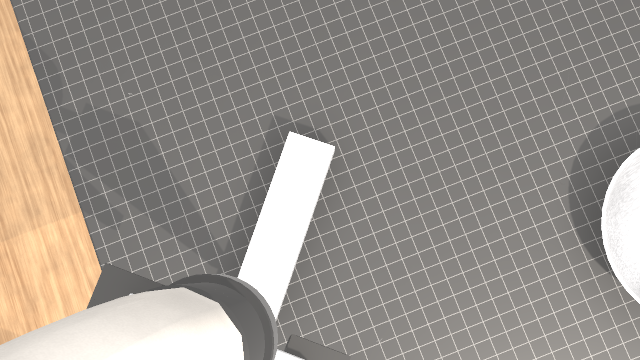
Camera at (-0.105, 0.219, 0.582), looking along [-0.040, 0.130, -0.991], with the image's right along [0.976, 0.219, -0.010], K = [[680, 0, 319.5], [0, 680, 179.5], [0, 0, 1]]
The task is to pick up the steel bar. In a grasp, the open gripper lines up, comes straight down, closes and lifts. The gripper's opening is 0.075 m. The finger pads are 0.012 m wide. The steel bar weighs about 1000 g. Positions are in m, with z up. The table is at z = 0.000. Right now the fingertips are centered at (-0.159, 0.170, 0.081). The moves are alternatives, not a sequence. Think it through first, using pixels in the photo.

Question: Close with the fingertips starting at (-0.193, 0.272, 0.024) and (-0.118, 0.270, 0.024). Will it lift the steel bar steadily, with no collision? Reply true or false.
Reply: Open fingertips: (237, 186) and (325, 209)
Their height above the table: 0.024 m
Way in: clear.
Between the pads: nothing. They close 0.004 m short of it.
Answer: false

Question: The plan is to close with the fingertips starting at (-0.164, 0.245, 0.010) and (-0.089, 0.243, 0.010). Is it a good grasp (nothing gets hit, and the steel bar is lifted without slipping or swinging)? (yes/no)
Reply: Open fingertips: (265, 226) and (351, 249)
Their height above the table: 0.010 m
Way in: a finger hits the steel bar at (260, 232).
Answer: no
